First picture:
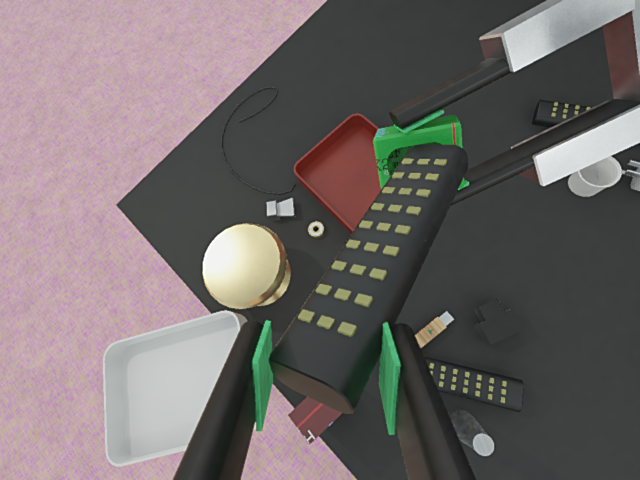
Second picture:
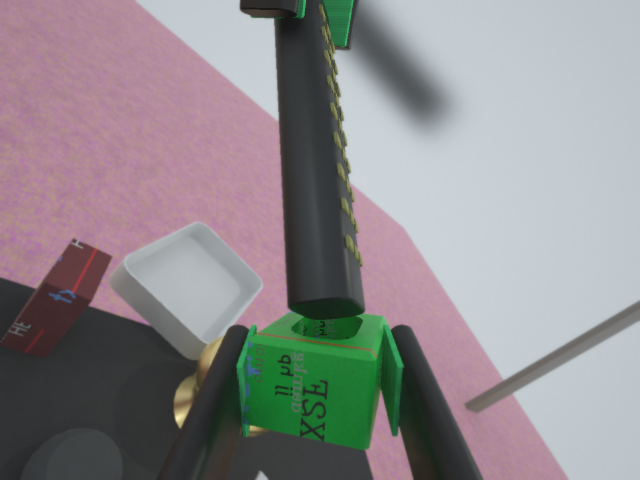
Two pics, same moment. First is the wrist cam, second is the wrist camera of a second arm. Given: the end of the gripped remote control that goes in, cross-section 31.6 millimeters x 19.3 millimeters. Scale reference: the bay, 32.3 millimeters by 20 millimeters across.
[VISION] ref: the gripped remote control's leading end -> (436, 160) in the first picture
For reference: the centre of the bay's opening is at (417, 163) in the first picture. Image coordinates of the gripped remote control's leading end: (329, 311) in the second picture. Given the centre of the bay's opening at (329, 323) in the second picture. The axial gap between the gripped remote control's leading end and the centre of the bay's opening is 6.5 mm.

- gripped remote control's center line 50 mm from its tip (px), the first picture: (401, 221)
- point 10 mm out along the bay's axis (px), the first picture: (417, 168)
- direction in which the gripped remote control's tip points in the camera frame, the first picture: [0.49, -0.66, 0.56]
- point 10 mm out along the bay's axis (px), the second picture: (331, 293)
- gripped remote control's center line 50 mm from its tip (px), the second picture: (316, 167)
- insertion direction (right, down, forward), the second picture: [-0.06, 1.00, 0.04]
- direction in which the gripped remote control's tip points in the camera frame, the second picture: [0.08, 0.93, -0.37]
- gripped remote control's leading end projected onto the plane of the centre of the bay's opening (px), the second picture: (327, 332)
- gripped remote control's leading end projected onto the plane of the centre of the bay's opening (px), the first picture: (435, 157)

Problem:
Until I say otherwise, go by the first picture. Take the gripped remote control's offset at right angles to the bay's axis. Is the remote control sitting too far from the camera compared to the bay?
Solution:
No

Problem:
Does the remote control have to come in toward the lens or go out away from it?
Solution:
out

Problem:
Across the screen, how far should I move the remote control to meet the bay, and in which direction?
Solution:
9.7 mm to the left

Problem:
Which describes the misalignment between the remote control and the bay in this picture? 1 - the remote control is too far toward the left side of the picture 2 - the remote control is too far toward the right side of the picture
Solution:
2

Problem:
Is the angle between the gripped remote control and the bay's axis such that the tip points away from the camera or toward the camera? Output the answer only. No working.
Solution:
toward

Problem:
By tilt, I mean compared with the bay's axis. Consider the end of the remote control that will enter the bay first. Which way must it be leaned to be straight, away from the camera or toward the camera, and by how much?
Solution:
Away from the camera, 15°

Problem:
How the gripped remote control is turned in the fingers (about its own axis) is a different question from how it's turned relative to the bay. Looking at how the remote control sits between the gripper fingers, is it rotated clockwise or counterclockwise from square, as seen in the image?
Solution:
Counterclockwise

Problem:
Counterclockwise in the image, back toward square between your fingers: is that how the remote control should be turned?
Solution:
No

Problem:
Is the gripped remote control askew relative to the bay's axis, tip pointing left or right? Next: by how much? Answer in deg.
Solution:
right, 21°

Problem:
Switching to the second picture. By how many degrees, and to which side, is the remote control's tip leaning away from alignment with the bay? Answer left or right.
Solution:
9 degrees, right
